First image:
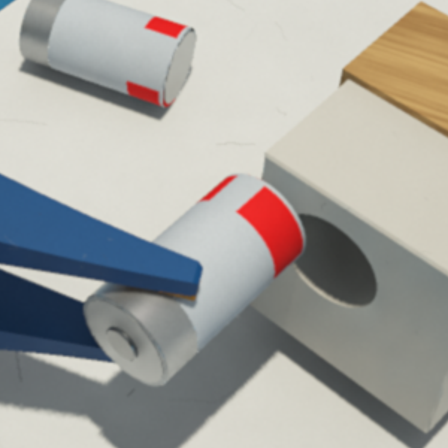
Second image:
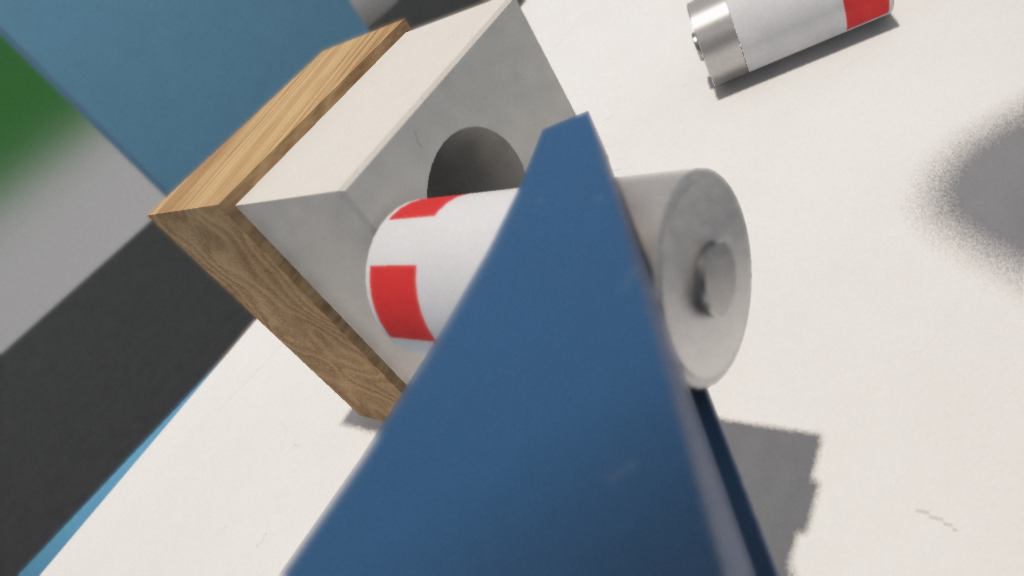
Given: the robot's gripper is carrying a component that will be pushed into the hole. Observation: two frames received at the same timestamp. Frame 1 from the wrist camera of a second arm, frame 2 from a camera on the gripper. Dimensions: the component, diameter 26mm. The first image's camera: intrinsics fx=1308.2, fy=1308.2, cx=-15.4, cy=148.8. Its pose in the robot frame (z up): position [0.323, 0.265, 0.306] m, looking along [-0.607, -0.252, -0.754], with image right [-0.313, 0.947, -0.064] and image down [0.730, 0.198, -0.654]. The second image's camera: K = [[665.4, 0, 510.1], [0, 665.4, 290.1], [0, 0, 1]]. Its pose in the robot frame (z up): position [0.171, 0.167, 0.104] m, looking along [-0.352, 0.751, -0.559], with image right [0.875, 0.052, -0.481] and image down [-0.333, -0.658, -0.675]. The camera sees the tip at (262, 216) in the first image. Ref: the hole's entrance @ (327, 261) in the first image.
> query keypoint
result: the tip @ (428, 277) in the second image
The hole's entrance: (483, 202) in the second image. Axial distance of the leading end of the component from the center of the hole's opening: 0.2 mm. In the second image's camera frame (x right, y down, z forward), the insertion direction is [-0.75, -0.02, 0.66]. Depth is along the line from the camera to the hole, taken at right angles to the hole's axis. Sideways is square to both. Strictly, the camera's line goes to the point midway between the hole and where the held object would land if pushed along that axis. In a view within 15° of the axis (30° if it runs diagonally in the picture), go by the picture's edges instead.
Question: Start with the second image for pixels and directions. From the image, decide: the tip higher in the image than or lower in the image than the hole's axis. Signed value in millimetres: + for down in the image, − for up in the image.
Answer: 12.4
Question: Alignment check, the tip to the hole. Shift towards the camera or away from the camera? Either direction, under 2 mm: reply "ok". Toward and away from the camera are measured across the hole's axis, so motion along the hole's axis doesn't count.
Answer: away
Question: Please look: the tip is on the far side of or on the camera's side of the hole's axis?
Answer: camera's side
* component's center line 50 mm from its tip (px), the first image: (123, 341)
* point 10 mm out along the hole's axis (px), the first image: (301, 286)
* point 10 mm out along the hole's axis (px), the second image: (525, 198)
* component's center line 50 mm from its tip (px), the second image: (710, 278)
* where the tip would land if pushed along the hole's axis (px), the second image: (427, 277)
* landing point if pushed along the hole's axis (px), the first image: (263, 215)
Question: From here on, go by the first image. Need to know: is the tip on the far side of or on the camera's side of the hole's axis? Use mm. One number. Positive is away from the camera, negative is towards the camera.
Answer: 6.3
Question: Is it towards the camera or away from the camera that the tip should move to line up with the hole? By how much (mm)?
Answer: towards, 6.3 mm
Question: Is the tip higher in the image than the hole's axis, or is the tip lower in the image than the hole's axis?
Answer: higher
